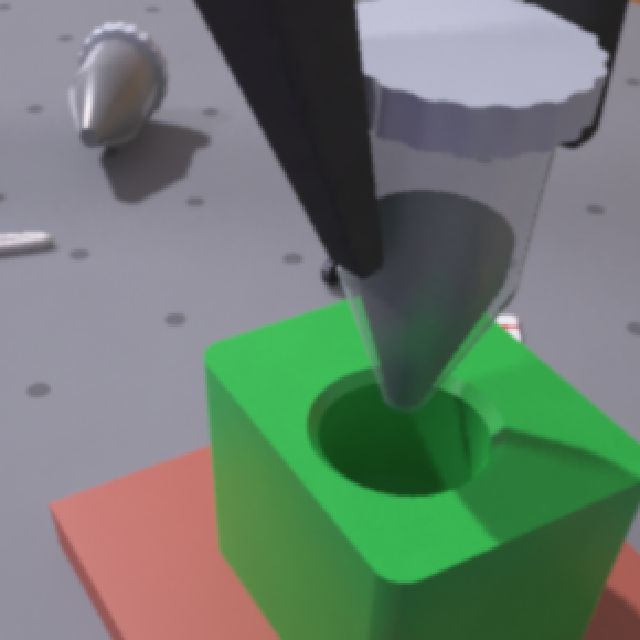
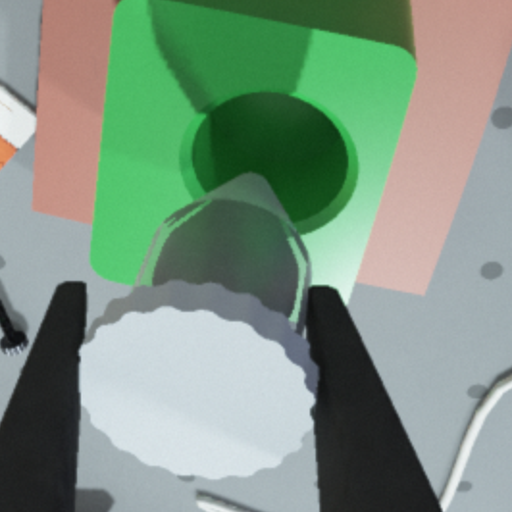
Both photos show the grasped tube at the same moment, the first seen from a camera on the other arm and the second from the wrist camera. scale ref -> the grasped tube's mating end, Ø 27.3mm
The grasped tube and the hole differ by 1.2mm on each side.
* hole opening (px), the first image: x=405, y=426
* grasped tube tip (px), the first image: x=404, y=399
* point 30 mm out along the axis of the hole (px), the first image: x=428, y=263
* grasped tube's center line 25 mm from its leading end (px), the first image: x=428, y=266
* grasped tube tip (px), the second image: x=251, y=188
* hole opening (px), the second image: x=268, y=167
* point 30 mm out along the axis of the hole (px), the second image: x=247, y=270
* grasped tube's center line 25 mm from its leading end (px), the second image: x=229, y=270
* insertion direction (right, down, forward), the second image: [0.23, -0.47, 0.85]
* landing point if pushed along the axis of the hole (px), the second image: x=252, y=182
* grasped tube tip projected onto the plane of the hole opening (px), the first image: x=403, y=409
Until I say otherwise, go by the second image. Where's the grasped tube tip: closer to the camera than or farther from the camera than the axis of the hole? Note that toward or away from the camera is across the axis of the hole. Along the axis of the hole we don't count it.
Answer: farther
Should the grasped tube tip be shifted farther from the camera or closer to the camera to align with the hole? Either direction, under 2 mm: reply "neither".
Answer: closer
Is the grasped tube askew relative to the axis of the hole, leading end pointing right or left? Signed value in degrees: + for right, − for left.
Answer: 1
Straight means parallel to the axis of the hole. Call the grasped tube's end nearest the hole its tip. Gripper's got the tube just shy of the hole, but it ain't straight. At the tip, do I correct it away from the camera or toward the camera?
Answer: Toward
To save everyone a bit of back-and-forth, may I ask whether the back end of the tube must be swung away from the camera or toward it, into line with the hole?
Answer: Away
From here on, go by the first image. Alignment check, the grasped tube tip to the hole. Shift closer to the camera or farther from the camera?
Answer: closer
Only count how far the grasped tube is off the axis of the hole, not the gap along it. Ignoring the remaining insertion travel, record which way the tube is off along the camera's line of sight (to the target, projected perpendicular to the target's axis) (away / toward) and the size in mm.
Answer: Away, 4.5 mm
